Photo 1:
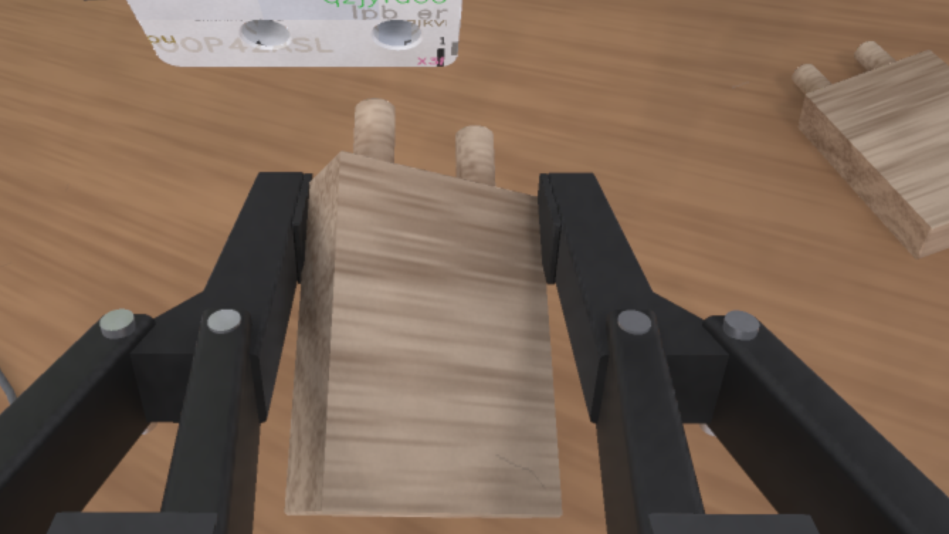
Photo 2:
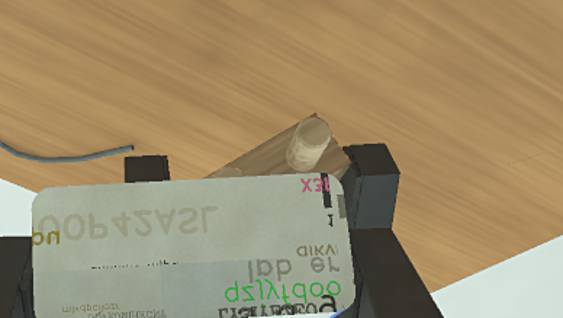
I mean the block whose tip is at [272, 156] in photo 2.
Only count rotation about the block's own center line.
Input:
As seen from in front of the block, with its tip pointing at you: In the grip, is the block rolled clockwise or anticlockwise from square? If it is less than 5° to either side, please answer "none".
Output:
anticlockwise

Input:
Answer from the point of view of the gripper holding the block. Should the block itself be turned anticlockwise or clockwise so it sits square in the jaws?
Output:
anticlockwise

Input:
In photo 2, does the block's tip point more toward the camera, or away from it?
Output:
toward
